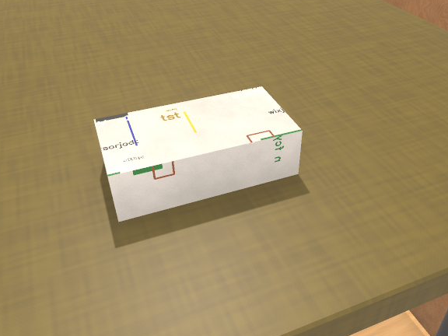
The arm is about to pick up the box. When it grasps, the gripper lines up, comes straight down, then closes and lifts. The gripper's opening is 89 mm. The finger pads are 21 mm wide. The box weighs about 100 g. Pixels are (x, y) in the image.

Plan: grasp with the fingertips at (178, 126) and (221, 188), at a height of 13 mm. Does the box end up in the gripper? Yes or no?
Yes
